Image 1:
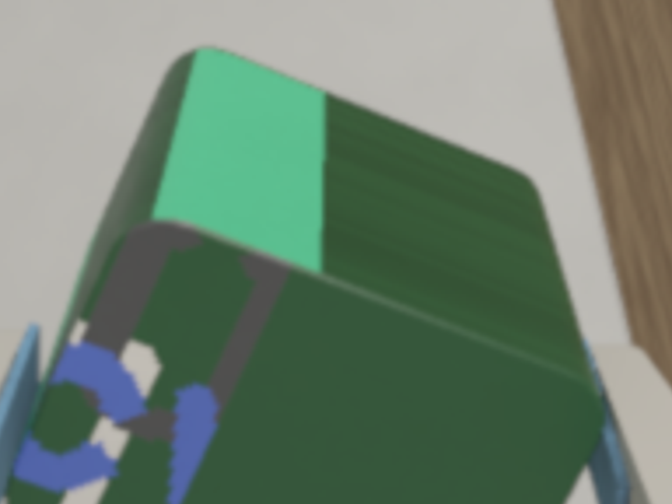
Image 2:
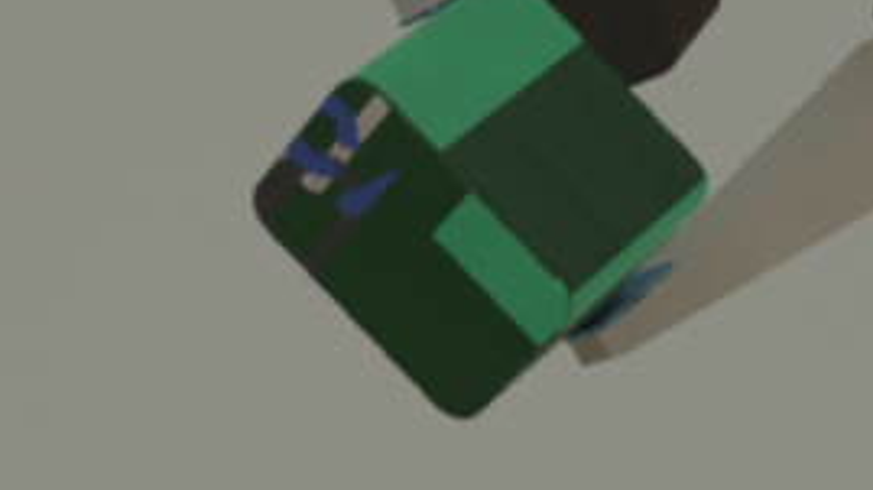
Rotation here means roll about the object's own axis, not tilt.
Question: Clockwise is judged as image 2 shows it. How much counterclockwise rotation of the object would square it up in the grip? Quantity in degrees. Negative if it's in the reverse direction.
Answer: -22

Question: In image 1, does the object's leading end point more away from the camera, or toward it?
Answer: away
